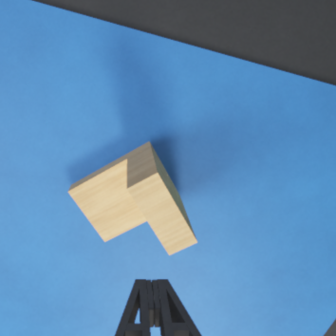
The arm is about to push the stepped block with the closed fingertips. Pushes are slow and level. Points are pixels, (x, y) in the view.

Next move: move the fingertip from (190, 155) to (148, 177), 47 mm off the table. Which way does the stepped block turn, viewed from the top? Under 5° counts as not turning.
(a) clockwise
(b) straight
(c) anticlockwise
c
